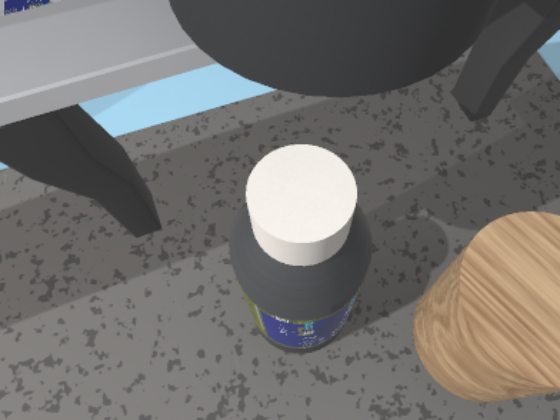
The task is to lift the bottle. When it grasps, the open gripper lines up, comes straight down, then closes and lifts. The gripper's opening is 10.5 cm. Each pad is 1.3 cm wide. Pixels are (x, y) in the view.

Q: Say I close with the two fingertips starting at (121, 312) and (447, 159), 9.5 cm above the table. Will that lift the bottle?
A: Yes
